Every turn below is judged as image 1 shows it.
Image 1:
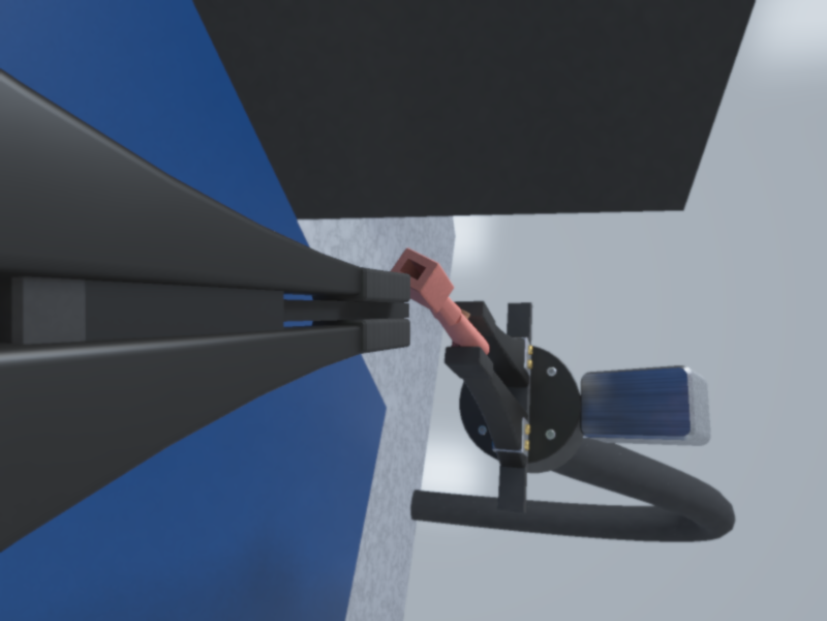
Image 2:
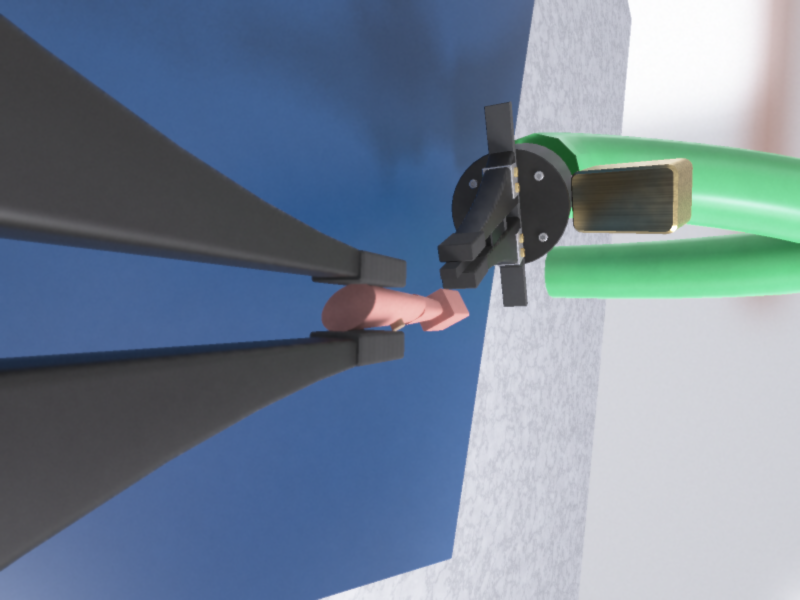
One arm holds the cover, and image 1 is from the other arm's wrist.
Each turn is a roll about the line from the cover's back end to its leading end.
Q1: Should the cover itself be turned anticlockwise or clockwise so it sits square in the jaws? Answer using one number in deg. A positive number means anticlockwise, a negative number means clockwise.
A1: 29.3
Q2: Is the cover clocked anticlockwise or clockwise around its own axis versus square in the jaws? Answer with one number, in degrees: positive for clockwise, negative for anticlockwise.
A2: 29.3
